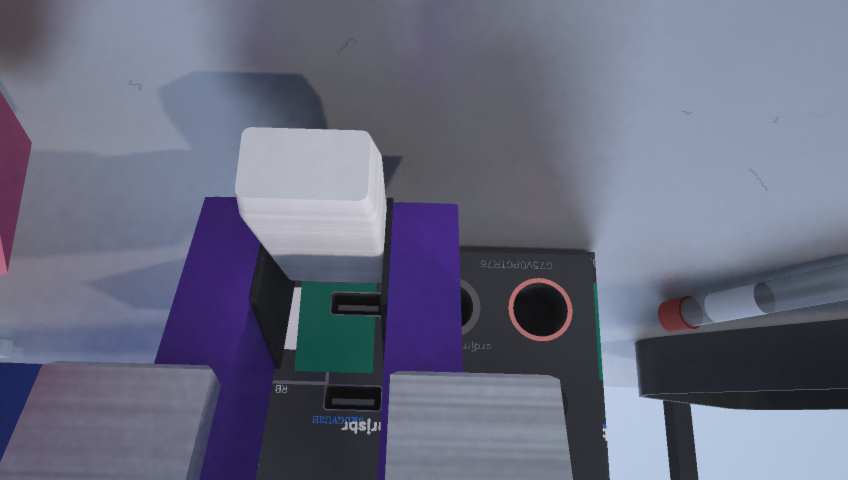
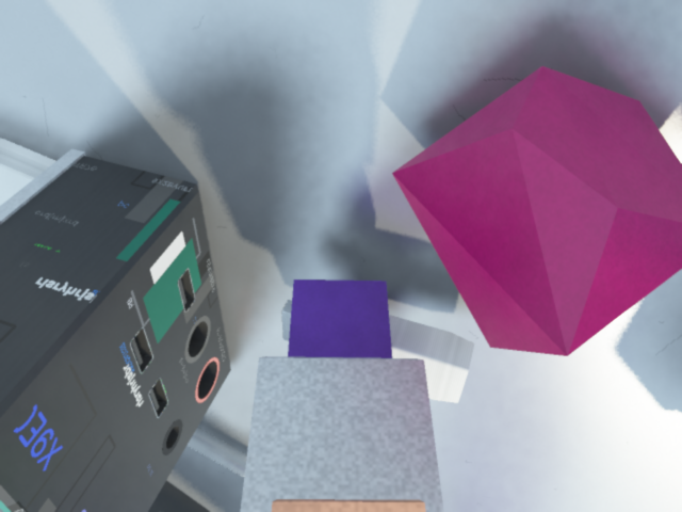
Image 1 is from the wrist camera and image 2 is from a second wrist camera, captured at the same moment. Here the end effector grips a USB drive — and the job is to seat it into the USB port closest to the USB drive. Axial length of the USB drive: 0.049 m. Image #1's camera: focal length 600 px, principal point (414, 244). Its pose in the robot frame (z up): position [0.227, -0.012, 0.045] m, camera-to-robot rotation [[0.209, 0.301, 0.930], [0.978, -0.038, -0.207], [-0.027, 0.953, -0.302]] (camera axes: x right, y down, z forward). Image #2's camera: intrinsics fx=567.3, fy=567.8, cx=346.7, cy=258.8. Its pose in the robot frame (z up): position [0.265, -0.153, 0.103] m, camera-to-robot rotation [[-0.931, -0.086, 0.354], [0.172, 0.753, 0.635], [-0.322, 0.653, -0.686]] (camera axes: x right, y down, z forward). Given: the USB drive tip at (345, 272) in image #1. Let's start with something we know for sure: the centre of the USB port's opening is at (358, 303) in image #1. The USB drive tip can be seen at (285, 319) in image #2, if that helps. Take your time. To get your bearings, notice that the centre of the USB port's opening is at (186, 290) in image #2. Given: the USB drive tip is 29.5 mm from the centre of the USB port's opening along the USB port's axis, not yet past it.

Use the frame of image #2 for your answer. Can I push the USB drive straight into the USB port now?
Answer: Yes. It's lined up and straight, so guide it straight in.
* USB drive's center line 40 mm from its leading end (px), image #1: (314, 192)
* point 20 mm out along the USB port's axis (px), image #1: (350, 283)
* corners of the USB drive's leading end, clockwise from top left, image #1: (315, 259), (377, 261), (376, 284), (313, 282)
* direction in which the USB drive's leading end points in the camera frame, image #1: [-0.01, 0.30, 0.95]
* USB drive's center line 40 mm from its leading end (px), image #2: (432, 363)
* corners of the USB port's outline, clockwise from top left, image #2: (187, 268), (194, 299), (185, 312), (177, 281)
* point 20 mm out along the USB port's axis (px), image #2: (252, 310)
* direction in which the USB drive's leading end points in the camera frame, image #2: [-0.95, -0.25, 0.21]
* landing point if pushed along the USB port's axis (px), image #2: (186, 290)
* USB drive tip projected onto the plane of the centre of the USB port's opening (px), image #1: (357, 304)
